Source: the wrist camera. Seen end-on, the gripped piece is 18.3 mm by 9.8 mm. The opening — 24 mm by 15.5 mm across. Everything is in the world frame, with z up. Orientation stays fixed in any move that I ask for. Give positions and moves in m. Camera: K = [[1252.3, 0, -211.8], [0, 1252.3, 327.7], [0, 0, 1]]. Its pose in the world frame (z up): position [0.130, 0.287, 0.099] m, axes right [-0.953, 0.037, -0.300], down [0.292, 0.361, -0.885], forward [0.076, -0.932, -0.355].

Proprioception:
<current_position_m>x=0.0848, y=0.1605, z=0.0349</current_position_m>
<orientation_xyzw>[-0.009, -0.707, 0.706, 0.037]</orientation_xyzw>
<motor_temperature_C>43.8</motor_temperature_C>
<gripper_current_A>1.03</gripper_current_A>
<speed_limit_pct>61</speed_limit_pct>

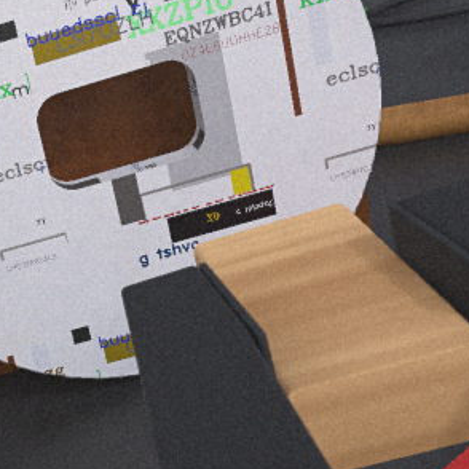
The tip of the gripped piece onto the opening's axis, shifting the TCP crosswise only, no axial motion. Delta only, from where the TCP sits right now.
x=0.0078, y=-0.0005, z=0.0095

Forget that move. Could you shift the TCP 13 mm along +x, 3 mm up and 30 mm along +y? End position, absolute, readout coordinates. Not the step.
x=0.0978, y=0.1905, z=0.0379
